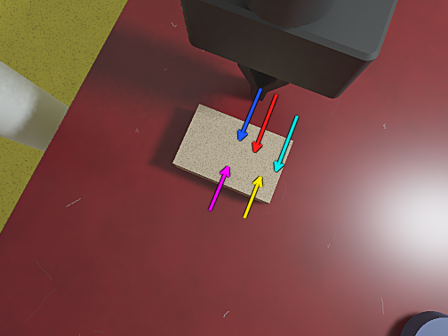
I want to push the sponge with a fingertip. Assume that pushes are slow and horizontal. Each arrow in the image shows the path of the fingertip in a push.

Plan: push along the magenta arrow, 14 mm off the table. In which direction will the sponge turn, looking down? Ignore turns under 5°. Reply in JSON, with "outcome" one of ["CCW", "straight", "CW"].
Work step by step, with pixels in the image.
The push goes from (210, 209) to (227, 167).
In the image, it goes mostly up.
The center of mass is at (233, 154).
The push's line passes through the center of mass.
Pushing up, through the center of mass, slides it with almost no turn.
Answer: {"outcome": "straight"}
